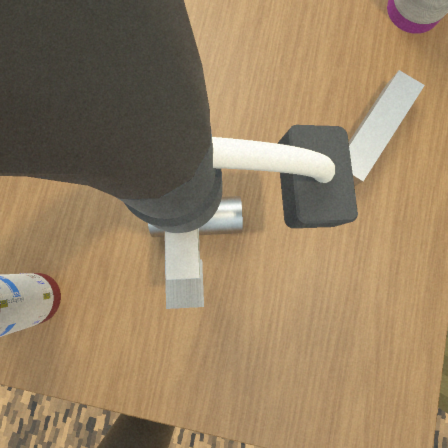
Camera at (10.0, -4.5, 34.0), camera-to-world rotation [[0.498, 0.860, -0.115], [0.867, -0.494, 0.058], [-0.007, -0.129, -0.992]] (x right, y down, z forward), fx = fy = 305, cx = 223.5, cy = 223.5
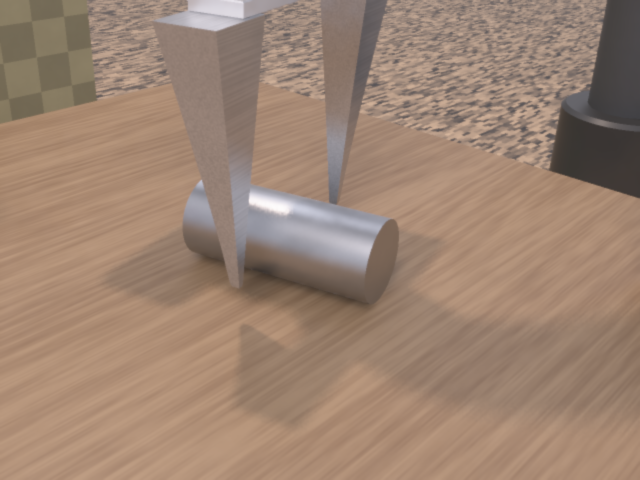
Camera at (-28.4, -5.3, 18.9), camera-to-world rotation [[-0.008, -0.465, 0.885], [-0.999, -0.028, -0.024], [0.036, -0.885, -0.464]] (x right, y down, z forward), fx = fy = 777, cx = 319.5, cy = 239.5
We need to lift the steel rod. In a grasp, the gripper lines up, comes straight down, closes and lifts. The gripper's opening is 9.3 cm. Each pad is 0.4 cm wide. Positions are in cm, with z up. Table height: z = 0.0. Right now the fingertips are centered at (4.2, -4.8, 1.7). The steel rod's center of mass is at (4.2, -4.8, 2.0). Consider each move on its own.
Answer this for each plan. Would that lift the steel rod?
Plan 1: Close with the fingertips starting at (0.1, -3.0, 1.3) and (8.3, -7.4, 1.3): Yes.
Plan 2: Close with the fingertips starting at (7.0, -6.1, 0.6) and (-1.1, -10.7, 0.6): No.
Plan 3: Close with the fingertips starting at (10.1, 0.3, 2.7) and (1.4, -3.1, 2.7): No.
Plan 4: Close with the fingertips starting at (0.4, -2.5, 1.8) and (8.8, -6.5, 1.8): Yes.
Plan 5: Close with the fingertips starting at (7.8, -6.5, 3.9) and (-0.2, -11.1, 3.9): No.
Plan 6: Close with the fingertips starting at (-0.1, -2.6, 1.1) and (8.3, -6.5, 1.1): Yes.
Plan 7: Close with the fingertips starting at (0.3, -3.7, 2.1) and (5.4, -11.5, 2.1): No.
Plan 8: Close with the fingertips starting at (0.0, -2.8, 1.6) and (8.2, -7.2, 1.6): Yes.
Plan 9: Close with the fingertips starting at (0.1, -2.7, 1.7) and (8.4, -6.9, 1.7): Yes.
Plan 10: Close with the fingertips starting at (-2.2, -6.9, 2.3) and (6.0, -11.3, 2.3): No.
